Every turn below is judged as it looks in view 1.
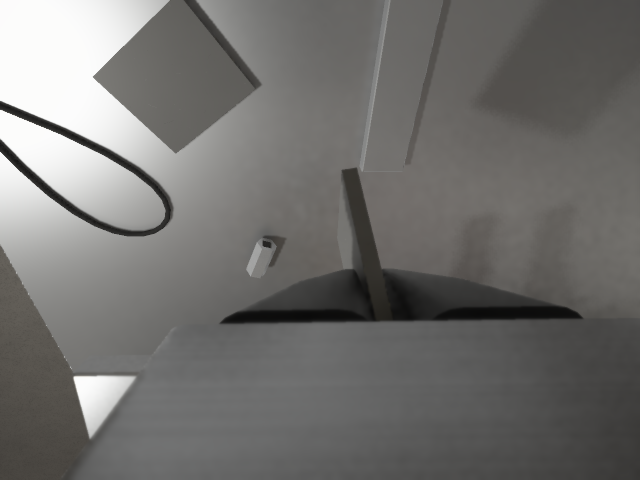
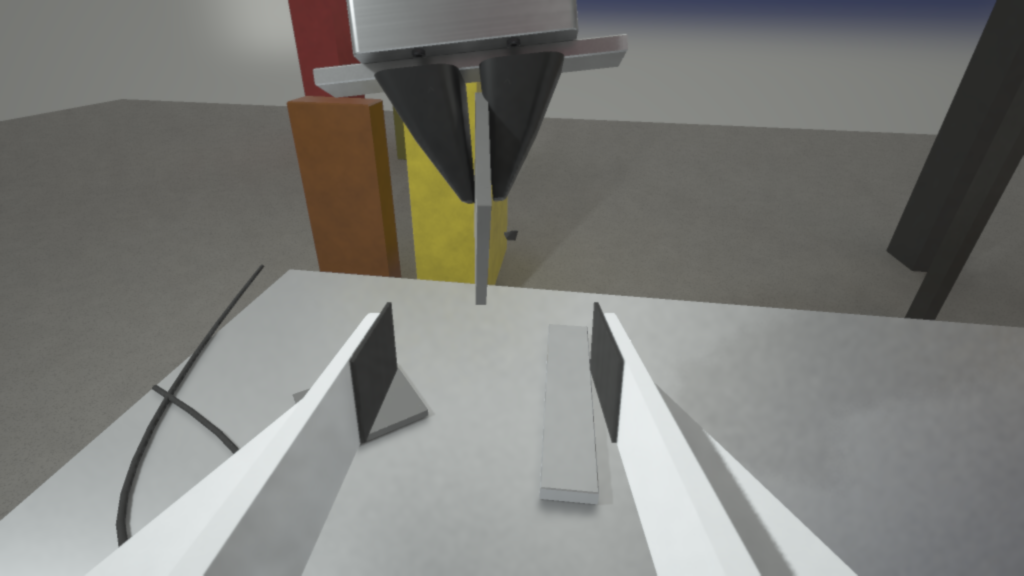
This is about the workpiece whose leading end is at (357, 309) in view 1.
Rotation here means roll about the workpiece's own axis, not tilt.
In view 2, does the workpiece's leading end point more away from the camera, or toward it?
toward
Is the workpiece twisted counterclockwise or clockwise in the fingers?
counterclockwise
